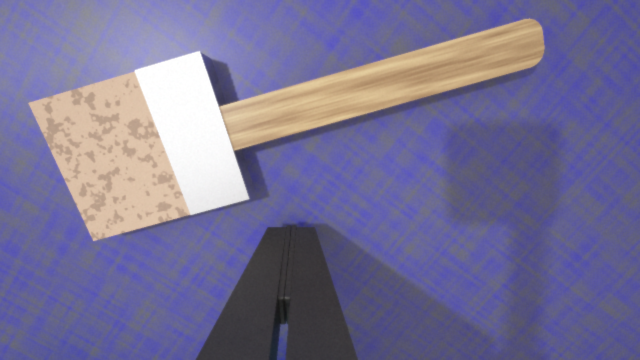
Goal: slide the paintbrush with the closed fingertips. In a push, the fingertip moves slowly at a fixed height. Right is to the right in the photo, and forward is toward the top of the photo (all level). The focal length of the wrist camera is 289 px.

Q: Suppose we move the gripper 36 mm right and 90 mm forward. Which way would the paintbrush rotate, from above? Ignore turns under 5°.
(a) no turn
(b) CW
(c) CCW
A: c

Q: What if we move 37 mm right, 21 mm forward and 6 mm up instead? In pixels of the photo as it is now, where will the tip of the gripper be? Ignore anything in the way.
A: (375, 194)
